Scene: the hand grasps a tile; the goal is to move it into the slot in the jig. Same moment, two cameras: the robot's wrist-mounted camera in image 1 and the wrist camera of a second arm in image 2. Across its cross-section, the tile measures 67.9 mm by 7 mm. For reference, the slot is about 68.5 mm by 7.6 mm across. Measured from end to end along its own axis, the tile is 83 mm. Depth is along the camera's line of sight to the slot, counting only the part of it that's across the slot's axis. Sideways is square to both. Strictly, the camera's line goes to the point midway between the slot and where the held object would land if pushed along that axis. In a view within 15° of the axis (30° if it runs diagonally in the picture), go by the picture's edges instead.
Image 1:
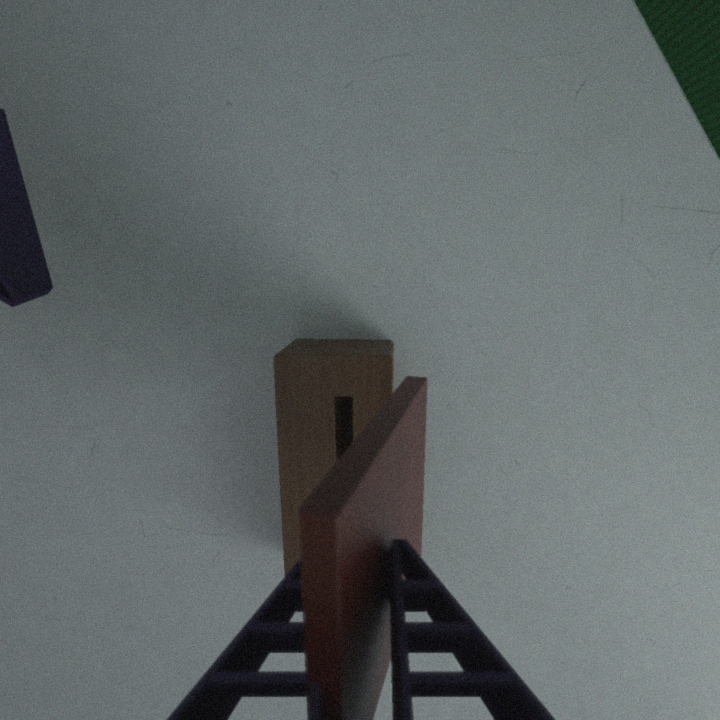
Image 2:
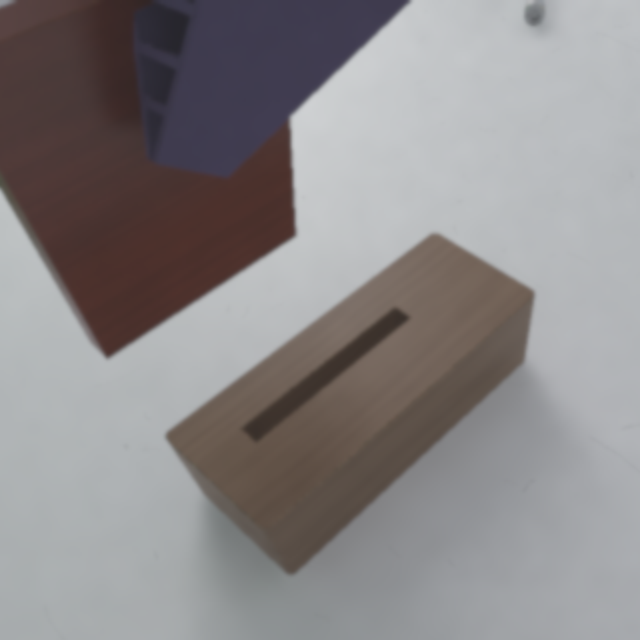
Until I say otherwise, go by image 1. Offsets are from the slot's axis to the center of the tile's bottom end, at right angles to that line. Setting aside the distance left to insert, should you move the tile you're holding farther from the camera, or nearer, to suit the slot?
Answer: Farther

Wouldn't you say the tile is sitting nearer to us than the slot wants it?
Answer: Yes

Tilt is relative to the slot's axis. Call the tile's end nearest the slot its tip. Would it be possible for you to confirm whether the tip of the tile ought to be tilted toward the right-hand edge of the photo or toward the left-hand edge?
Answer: It ought to be tilted toward the left-hand edge.

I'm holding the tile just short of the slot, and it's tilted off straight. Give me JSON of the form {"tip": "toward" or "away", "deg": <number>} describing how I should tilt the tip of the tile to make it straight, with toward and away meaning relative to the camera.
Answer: {"tip": "away", "deg": 2}

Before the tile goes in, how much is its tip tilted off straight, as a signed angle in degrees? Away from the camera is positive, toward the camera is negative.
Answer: -2°

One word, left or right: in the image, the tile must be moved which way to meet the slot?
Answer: left

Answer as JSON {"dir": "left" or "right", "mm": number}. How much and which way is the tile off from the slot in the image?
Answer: {"dir": "right", "mm": 27}
